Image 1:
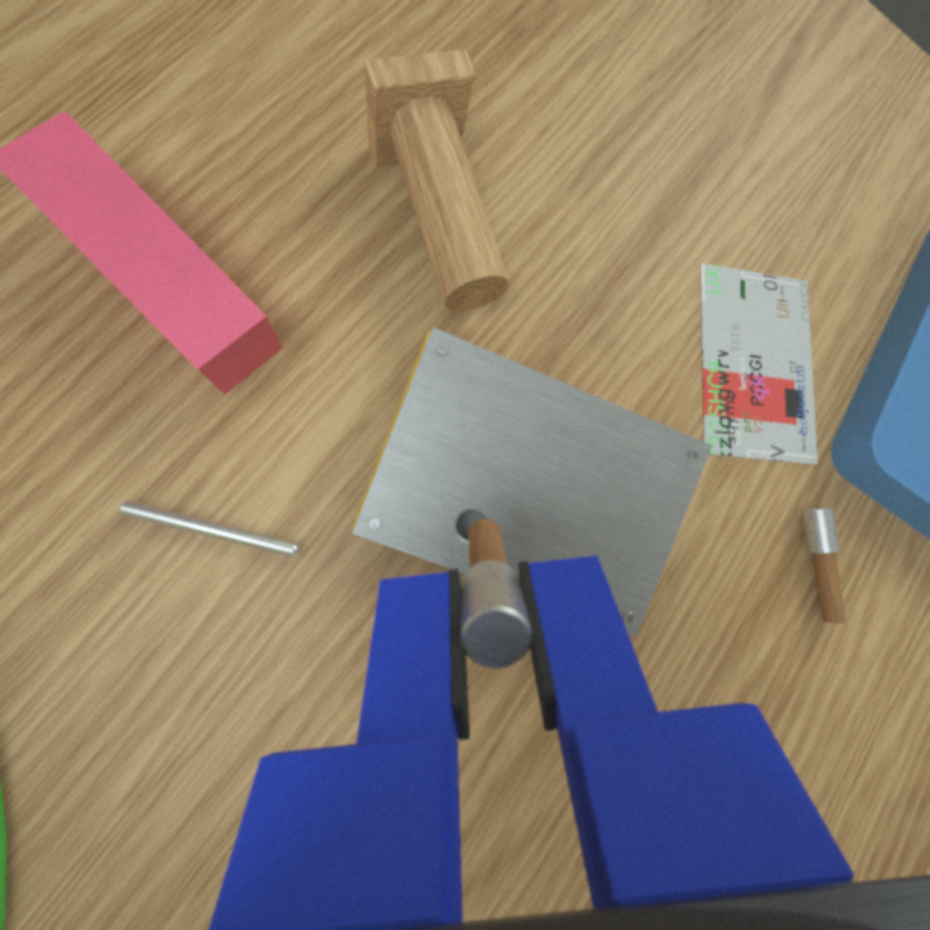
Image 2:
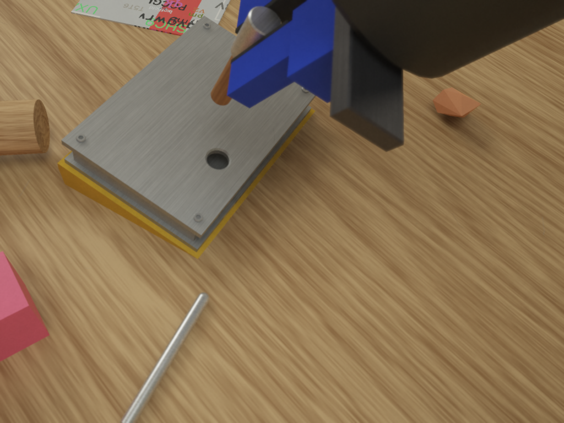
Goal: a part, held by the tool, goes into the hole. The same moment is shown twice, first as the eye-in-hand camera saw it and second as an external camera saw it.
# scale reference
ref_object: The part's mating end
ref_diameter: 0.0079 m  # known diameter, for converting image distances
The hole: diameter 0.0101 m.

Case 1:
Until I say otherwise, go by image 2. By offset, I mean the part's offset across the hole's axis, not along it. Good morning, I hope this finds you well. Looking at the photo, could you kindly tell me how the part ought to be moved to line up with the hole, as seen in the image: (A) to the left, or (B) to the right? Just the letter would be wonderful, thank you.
B

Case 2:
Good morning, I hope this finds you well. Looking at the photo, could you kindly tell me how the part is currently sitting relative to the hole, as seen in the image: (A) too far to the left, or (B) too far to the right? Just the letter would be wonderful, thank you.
A

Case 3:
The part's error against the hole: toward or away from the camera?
Toward

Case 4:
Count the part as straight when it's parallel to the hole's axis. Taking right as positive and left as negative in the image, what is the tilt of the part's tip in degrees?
-11°

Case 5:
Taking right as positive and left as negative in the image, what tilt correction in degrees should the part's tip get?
11°

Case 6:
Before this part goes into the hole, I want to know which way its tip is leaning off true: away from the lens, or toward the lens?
Away from the lens
